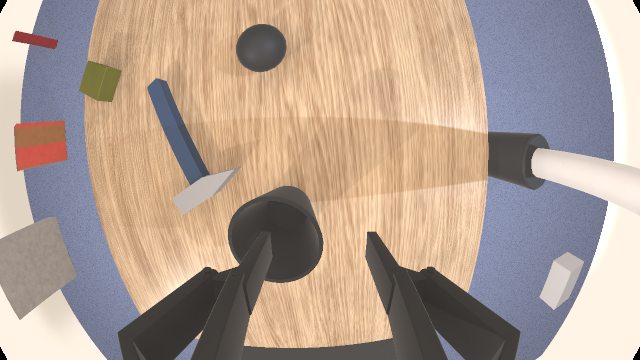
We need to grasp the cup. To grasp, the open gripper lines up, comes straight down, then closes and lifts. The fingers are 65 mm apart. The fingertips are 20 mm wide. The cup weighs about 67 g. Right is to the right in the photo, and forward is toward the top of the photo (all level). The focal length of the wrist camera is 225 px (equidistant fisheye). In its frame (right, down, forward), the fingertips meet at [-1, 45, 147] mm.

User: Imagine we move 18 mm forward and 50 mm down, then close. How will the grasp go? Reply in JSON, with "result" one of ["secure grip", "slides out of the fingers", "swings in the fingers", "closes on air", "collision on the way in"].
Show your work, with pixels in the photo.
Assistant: Open fingertips: [281, 200] and [356, 200]
Their height above the table: 66 mm
Way in: a finger hits the cup at [276, 200].
Answer: {"result": "collision on the way in"}

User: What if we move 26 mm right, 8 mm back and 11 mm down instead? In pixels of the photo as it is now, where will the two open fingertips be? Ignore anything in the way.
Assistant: [310, 249] and [395, 246]

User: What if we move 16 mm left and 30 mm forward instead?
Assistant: [244, 203] and [344, 204]
